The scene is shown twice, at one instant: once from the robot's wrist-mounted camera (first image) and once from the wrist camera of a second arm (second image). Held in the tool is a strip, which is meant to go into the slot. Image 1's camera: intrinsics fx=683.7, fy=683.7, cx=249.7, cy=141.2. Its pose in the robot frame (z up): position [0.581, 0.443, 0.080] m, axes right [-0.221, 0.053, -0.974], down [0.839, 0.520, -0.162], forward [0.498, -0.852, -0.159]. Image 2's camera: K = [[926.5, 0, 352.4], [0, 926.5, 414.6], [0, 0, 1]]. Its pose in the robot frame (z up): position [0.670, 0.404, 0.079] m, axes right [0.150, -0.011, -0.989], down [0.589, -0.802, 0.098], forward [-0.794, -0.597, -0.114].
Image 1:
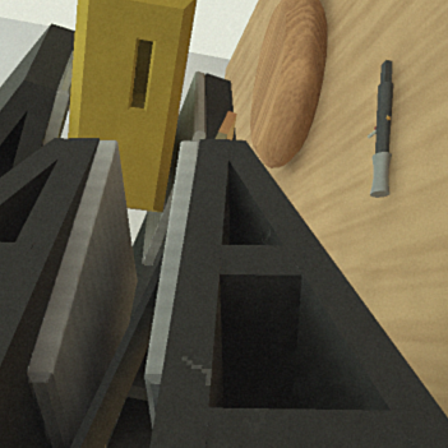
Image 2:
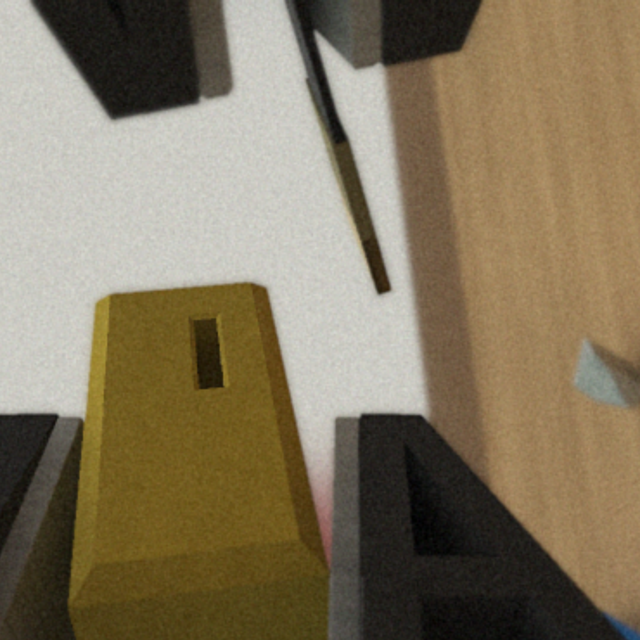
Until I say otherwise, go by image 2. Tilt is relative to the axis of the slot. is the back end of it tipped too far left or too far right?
left

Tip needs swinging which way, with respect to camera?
Toward the camera.

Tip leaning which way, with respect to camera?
Away from the camera.

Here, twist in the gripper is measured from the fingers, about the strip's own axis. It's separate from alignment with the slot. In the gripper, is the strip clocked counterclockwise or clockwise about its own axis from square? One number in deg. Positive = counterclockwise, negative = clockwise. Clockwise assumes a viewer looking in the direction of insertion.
-10

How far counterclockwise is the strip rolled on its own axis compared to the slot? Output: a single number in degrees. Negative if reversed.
+1

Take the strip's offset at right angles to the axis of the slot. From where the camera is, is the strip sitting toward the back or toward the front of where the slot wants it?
front

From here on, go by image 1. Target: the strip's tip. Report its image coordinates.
x=227, y=141

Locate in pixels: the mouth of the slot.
x=141, y=76

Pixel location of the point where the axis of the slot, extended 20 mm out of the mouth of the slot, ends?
x=125, y=173

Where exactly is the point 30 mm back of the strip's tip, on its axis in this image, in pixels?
x=126, y=365

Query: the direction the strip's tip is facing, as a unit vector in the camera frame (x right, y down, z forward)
[0.23, -0.57, 0.79]

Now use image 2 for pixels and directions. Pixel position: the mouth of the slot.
x=207, y=348

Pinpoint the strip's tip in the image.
x=369, y=254

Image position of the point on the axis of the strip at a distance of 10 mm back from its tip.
x=325, y=107

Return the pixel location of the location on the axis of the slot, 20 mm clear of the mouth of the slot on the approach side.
x=172, y=33

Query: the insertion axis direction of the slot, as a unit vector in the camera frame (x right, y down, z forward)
[0.00, 0.80, 0.60]

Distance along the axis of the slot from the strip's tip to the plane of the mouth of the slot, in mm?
7.3 mm

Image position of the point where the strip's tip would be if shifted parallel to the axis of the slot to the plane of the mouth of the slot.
x=368, y=356

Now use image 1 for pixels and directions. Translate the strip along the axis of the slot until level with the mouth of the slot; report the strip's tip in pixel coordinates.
x=225, y=109

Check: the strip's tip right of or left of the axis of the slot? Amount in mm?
right, 10.0 mm
